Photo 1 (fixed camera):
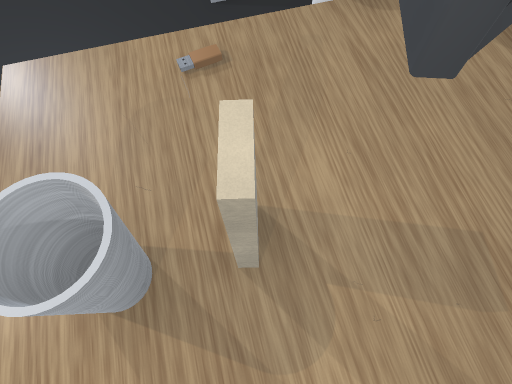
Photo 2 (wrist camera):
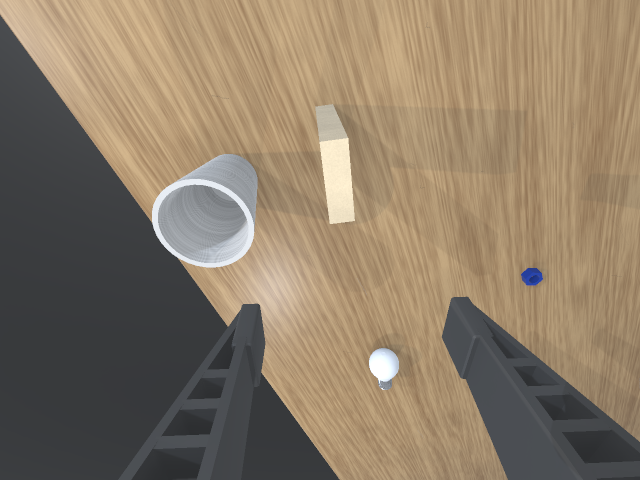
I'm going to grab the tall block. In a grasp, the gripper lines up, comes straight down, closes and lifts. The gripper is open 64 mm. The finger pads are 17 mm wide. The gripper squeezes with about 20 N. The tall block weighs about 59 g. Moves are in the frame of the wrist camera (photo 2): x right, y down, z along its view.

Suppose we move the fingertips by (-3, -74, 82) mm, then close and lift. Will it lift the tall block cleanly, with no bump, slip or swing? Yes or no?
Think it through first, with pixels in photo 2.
Open fingertips: (282, 165) and (388, 163)
Their height above the table: 73 mm
Way in: clear.
The fingers overlap it by 37 mm from their tips.
Width at the pads: 15 mm
Once gripped, the pads press on it head-on.
Weight: about 59 g
Center of mass: (331, 153), 1 mm horizontally from the middle of where it's gripped
The pads can hold that.
Answer: Yes

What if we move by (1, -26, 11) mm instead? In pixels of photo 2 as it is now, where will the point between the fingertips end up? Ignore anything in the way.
(353, 245)

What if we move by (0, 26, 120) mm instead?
(336, 315)

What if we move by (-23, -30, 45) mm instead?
(298, 235)

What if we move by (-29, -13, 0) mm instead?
(271, 285)

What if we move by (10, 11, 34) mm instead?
(368, 327)

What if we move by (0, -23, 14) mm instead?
(351, 254)

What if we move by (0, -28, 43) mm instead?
(345, 241)

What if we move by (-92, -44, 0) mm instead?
(90, 194)
